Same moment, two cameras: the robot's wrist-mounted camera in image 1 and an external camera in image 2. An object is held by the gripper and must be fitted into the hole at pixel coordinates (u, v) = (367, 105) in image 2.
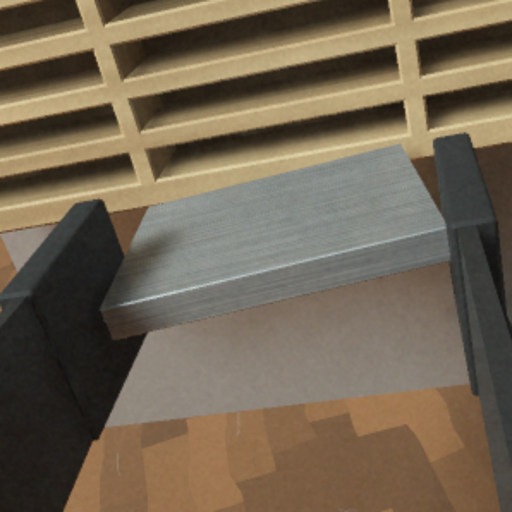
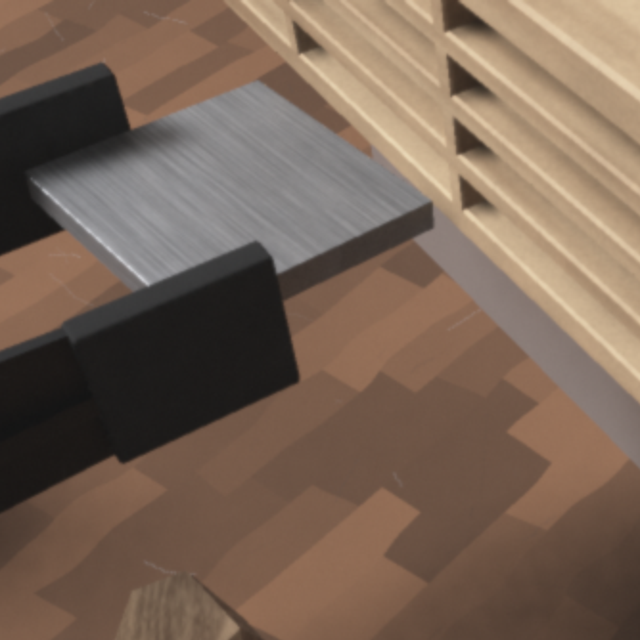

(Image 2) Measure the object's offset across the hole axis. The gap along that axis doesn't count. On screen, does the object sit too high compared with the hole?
No
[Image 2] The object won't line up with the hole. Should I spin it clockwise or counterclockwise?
Spin it 2° clockwise.
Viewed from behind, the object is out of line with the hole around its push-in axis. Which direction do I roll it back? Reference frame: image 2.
Clockwise
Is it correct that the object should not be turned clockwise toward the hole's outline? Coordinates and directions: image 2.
No
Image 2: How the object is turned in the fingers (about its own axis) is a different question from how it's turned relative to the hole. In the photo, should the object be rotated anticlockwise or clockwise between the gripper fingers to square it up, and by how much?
It should be rotated 2° clockwise between the fingers.
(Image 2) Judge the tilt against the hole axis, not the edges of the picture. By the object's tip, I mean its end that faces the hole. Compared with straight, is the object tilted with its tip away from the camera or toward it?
It's tilted with its tip away from the camera.
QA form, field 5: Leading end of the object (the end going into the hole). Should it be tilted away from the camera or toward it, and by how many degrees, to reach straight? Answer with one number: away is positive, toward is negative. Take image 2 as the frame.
-8°
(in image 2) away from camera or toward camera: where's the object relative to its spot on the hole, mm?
away from camera, 5.4 mm
